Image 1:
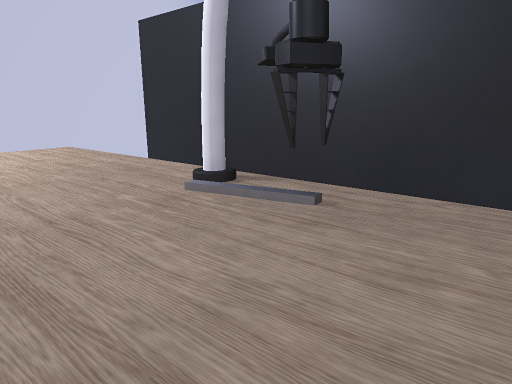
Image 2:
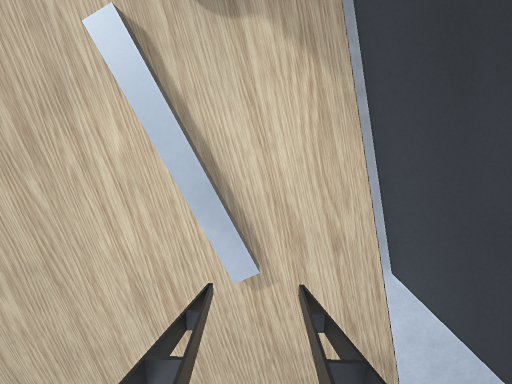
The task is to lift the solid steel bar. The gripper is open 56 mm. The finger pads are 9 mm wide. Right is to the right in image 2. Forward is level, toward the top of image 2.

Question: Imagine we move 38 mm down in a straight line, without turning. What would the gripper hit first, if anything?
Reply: Nothing
